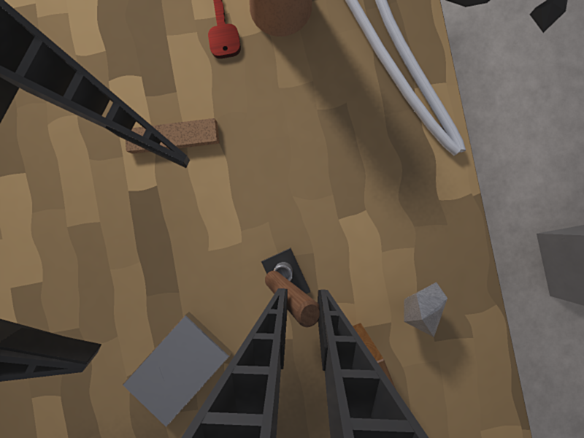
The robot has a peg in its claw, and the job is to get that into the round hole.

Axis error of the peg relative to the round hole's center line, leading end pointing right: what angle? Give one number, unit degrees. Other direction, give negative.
-21
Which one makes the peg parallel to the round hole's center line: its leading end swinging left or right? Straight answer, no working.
right
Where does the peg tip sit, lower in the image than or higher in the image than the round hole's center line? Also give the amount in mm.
1.3 mm higher
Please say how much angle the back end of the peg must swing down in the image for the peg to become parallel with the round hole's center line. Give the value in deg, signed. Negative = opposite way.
-1
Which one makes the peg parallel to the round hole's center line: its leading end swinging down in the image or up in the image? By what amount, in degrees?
1° down
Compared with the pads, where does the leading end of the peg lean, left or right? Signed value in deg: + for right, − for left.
-21
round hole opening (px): [282, 275]
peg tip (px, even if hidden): [272, 278]
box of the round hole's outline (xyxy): [274, 267, 290, 283]
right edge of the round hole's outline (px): [290, 275]
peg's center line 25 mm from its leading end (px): [284, 290]
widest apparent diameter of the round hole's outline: 16 px
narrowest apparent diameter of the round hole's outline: 15 px
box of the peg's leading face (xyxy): [266, 272, 278, 285]
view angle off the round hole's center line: 13°
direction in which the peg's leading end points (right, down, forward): [-0.33, 0.00, 0.94]
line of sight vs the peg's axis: 20°
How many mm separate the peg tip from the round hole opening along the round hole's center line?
Hard to tell from nearly end-on: probably 11 to 28 mm. A look from the side would settle it.
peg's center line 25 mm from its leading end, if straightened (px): [267, 290]
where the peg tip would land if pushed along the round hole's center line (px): [275, 273]
